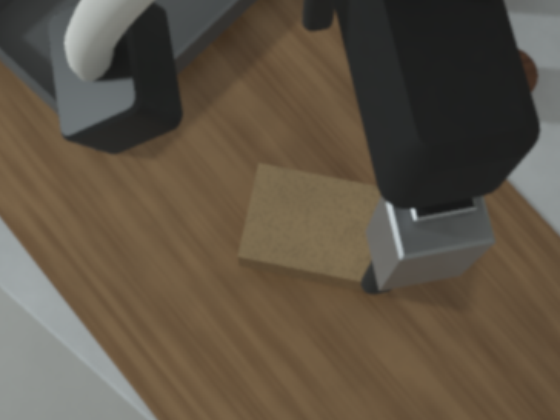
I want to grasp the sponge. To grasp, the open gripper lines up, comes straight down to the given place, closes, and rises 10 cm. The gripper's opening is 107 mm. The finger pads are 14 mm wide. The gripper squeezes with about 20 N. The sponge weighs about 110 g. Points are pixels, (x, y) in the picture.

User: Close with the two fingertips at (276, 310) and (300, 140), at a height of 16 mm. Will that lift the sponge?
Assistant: Yes
